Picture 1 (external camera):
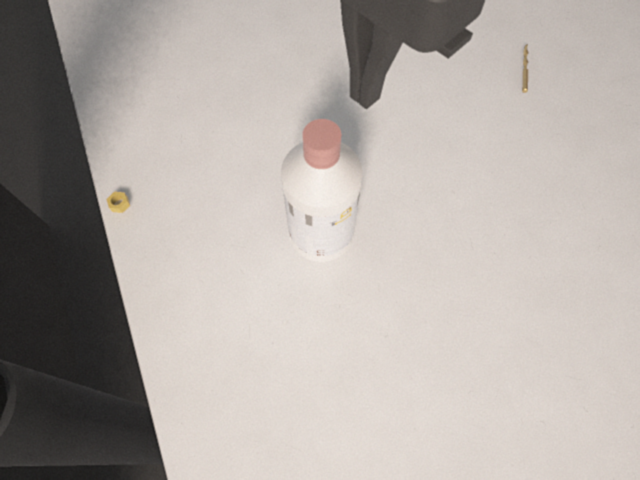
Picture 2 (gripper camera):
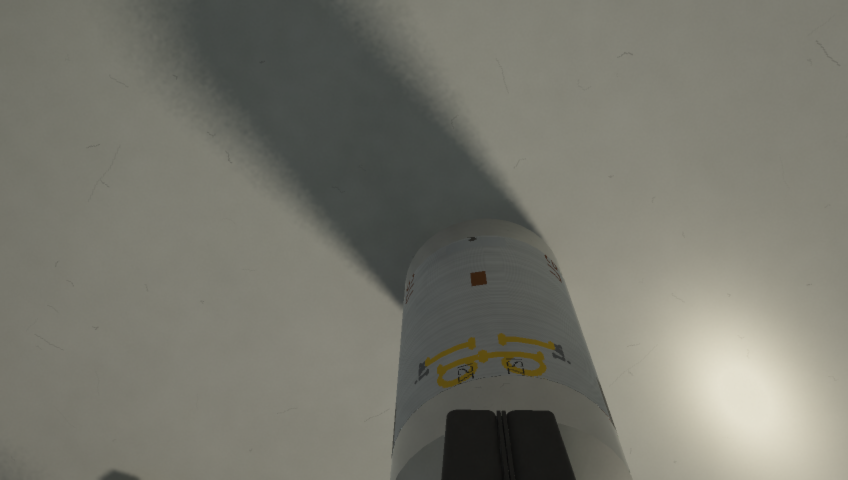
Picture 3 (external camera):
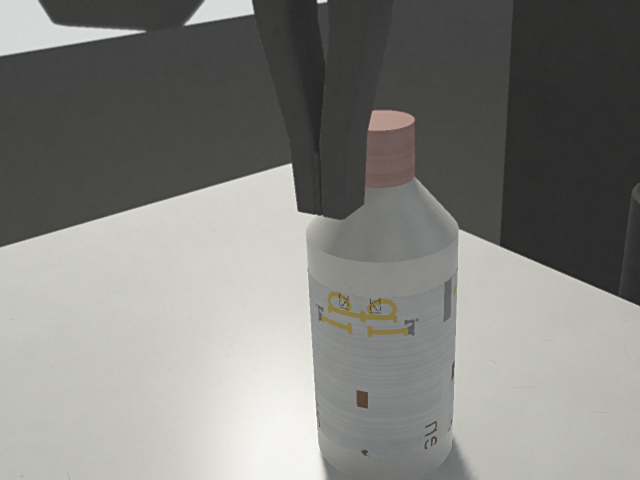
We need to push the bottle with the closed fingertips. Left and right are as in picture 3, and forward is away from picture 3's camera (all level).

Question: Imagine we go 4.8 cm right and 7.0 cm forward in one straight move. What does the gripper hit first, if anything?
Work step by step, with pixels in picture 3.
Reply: Path of the gripper's tip: [331, 207] to [439, 139]
Height above the table: 14.7 cm to 14.7 cm
After 3.6 cm, a finger hits the bottle at [369, 130].
Answer: The bottle
